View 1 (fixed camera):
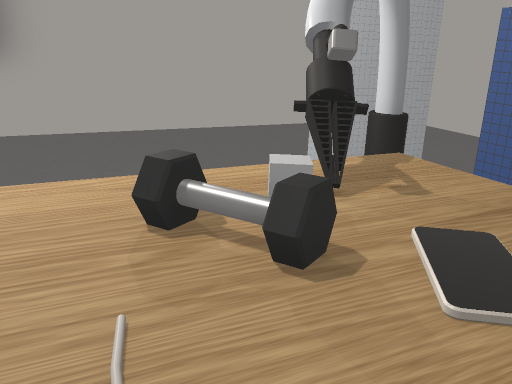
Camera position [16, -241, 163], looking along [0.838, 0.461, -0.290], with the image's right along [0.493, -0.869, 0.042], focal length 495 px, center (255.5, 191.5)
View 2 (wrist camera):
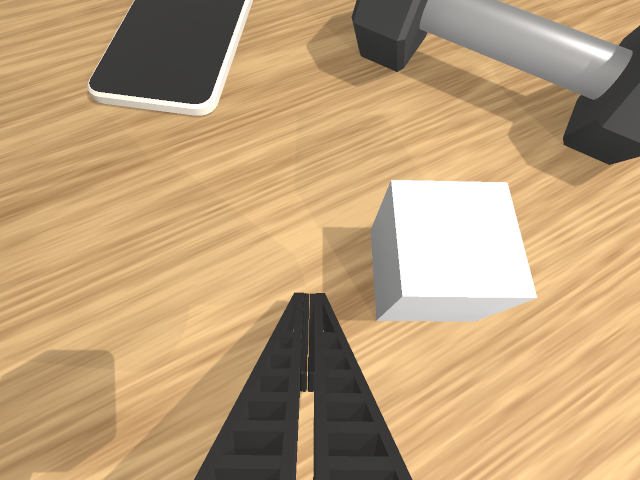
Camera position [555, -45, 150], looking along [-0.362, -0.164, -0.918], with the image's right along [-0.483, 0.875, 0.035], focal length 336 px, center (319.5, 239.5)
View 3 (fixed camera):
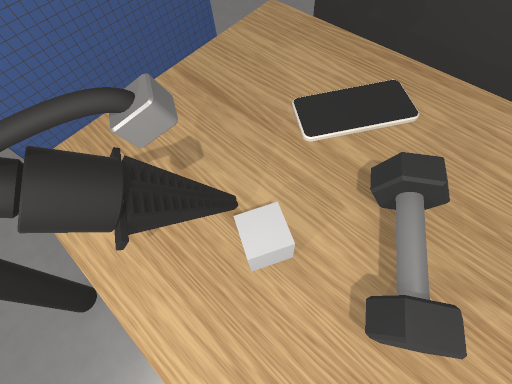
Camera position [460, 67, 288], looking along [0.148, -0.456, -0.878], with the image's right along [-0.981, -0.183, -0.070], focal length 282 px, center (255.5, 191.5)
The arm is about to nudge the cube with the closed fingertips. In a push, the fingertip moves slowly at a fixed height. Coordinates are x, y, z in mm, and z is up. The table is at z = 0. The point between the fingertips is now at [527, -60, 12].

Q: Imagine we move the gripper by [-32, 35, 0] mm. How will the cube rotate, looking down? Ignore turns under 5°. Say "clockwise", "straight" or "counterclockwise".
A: counterclockwise
